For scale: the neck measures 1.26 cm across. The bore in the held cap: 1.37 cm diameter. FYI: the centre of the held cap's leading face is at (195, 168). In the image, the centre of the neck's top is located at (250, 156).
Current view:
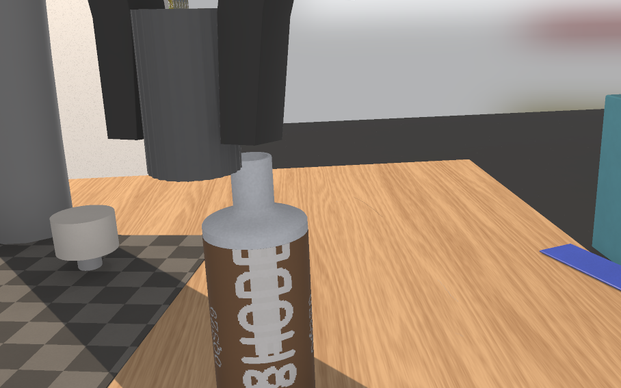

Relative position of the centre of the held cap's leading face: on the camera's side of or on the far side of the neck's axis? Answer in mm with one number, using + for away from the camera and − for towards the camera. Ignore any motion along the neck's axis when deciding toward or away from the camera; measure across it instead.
-55.6

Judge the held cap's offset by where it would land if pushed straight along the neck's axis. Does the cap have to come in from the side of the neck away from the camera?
No

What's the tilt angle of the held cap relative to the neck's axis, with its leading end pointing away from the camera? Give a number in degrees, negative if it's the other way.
1

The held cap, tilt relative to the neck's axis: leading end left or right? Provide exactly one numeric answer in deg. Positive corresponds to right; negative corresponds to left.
-1

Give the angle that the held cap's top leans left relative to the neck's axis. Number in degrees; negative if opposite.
-1

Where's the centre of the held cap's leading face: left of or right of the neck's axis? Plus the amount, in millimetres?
left, 13.4 mm

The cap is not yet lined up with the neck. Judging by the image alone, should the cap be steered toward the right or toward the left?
Toward the right

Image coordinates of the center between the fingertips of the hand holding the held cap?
(194, 139)

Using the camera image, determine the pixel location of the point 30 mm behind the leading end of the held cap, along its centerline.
(182, 15)

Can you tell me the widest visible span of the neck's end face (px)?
42 px

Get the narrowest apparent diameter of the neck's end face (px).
9 px

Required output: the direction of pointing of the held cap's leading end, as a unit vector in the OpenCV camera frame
[0.02, 0.96, 0.29]

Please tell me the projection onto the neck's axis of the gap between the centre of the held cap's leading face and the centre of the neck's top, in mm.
10.7 mm

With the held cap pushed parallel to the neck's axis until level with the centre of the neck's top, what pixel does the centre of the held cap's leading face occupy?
(200, 218)

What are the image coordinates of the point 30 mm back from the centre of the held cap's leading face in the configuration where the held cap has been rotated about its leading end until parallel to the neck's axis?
(180, 15)
